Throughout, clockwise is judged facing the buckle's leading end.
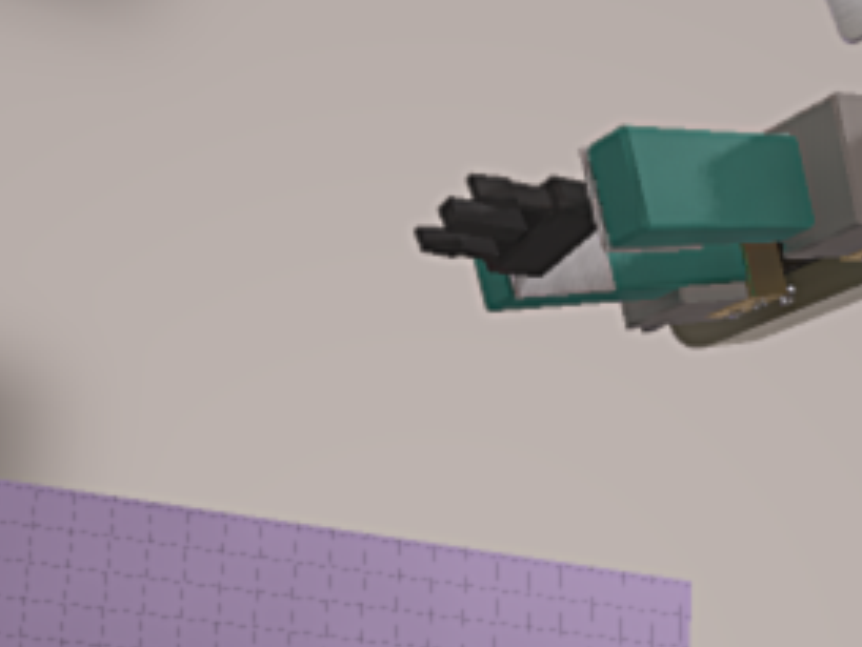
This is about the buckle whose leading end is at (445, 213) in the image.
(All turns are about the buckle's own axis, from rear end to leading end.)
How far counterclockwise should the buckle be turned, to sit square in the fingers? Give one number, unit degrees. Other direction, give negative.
-13
